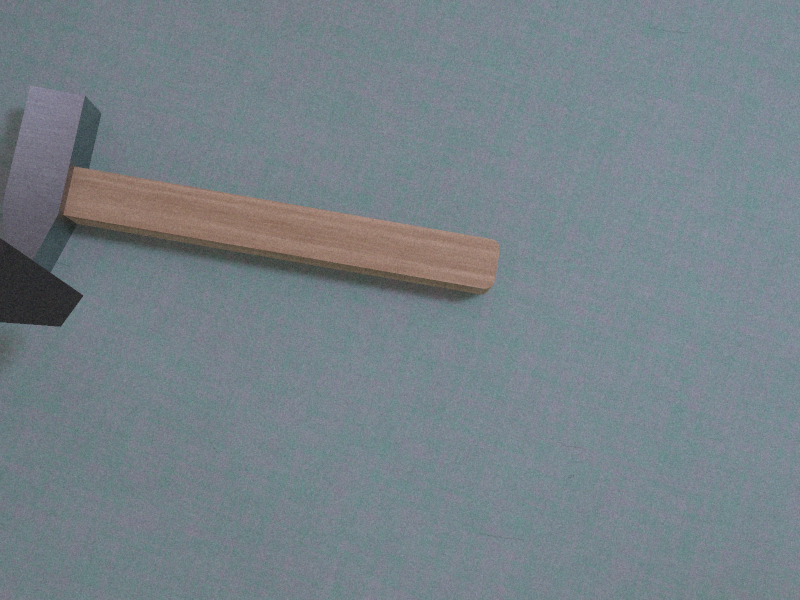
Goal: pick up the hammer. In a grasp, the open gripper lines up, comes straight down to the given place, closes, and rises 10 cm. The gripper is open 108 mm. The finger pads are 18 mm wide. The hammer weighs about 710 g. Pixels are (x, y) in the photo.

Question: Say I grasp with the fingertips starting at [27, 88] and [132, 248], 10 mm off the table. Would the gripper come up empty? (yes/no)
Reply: no
